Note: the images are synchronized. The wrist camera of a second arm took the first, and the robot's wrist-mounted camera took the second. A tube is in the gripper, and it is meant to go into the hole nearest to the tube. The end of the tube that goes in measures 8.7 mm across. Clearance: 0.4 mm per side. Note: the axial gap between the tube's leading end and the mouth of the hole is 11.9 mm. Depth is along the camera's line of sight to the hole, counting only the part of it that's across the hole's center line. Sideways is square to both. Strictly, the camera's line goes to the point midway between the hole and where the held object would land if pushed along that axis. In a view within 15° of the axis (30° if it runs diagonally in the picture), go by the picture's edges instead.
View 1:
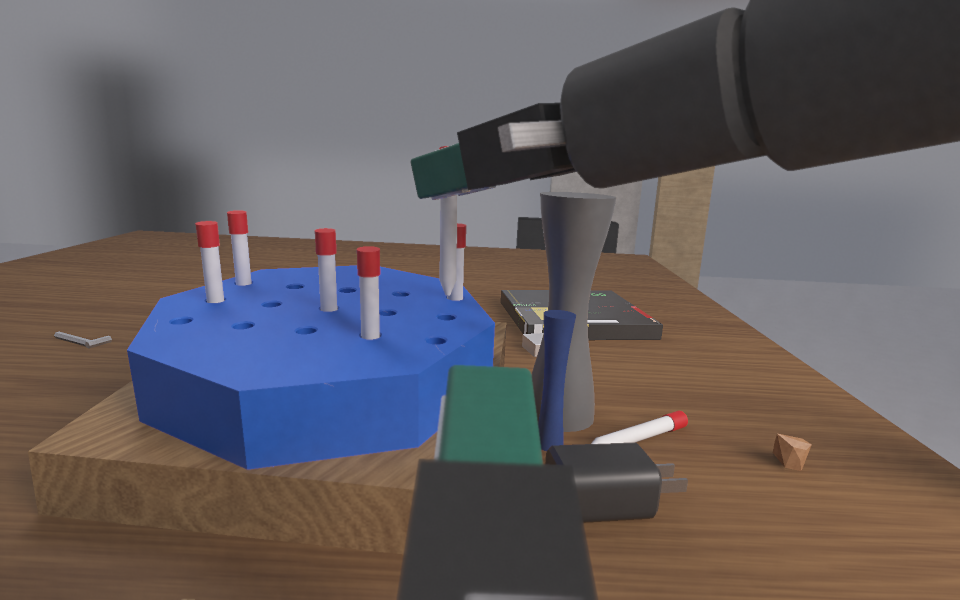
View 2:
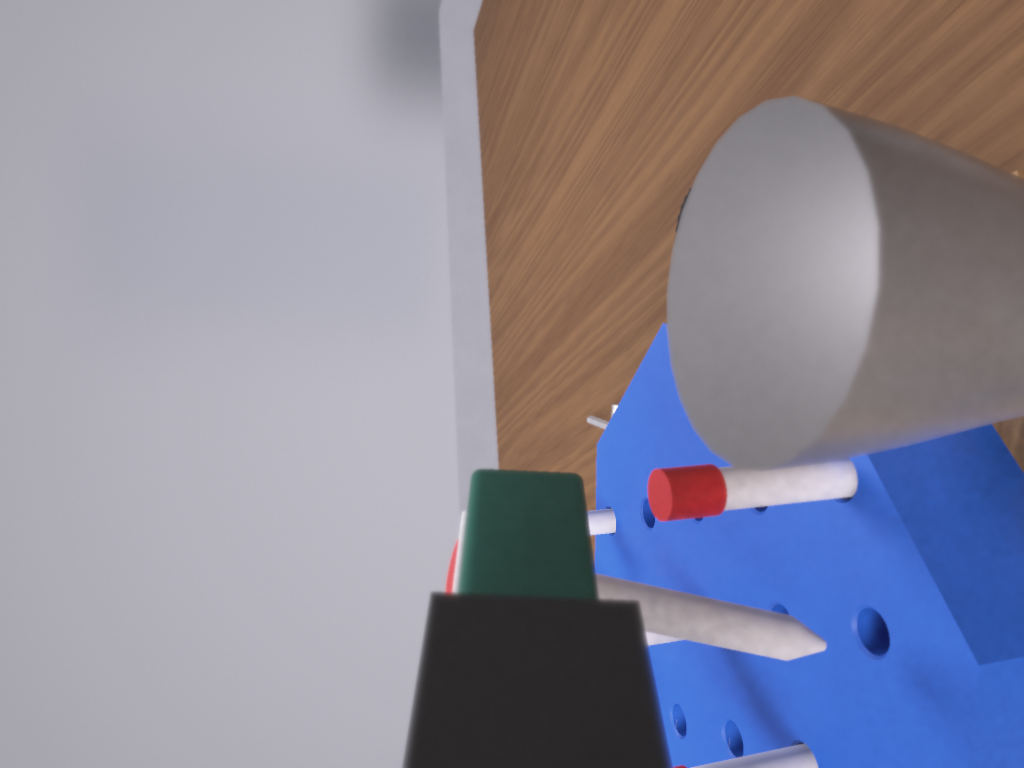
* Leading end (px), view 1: (447, 295)
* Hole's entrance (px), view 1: (446, 316)
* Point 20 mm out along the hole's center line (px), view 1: (447, 280)
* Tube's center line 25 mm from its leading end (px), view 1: (448, 247)
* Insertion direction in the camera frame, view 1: [-0.04, 0.94, 0.33]
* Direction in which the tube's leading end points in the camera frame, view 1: [-0.01, 1.00, 0.01]
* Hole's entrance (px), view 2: (870, 632)
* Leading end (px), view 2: (823, 645)
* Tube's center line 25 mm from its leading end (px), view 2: (707, 620)
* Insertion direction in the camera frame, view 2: [0.96, -0.05, 0.29]
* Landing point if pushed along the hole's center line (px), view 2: (872, 636)
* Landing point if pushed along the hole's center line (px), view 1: (447, 317)

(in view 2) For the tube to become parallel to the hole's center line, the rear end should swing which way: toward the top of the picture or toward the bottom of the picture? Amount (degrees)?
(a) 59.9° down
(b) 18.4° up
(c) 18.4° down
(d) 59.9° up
c

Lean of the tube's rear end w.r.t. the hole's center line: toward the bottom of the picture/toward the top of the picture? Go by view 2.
Up

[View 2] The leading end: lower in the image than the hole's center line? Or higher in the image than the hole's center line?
Lower

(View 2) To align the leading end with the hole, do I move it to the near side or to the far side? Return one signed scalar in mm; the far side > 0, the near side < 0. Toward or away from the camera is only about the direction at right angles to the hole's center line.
0.4

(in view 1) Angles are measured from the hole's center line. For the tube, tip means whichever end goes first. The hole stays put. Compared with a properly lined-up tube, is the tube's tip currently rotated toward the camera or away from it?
The tip is rotated 18.4° toward the camera.

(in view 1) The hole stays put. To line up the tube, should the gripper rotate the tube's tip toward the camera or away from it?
Rotate the tip 18.4° away from the camera.
